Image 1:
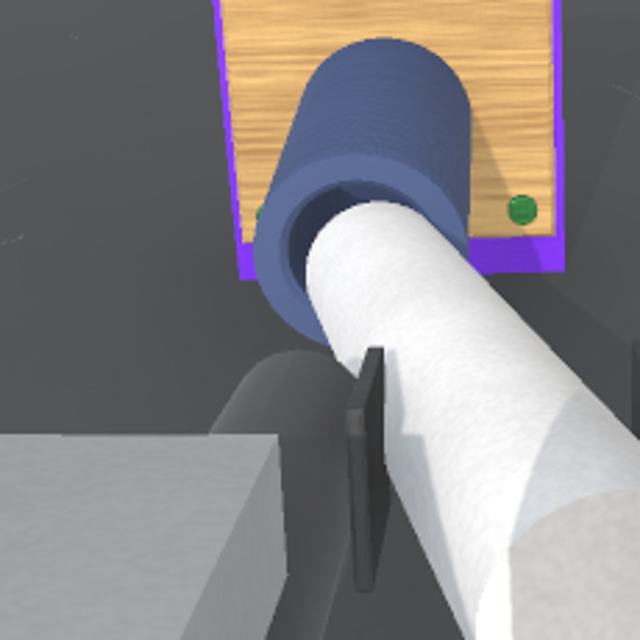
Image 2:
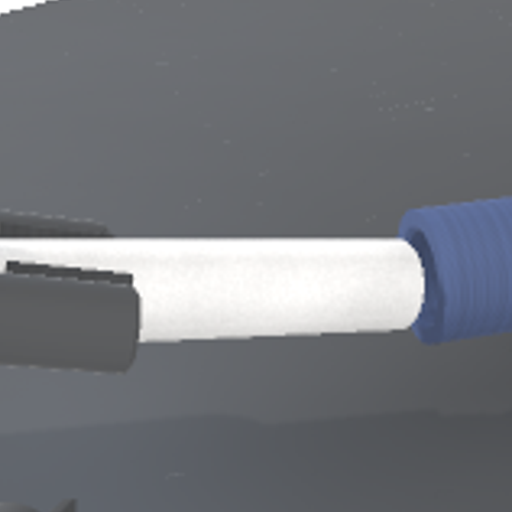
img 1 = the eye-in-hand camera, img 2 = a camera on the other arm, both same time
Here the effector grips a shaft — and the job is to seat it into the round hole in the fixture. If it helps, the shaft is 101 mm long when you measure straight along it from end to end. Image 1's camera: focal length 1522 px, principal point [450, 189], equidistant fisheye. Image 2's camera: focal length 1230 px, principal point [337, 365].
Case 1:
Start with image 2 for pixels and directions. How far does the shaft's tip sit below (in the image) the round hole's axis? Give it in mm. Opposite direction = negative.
0.8
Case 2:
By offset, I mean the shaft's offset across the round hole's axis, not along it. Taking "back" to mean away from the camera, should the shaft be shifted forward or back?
back
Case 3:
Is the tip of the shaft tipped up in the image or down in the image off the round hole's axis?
Down
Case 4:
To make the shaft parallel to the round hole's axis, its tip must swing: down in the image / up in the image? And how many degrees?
Up, 6°
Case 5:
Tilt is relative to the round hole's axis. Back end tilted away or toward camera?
toward
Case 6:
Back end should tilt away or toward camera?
away
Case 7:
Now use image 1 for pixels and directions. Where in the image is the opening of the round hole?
[359, 256]
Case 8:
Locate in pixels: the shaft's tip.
[377, 273]
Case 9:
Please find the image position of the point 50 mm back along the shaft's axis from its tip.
[456, 390]
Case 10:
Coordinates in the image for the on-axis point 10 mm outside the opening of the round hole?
[353, 289]
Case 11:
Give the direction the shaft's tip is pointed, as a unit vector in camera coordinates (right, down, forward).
[-0.20, -0.17, 0.97]
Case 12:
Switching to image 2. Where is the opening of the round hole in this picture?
[419, 277]
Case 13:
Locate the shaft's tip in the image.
[397, 284]
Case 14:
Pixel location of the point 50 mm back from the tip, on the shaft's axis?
[173, 289]
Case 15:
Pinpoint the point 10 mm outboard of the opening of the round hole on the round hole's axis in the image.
[374, 283]
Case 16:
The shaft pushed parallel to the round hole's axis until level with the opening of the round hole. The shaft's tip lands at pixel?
[424, 281]
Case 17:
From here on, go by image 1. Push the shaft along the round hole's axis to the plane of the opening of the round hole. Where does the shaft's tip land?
[380, 254]
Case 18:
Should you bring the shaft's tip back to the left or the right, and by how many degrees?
The right, 10°
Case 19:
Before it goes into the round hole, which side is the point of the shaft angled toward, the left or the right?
It's angled toward the left.
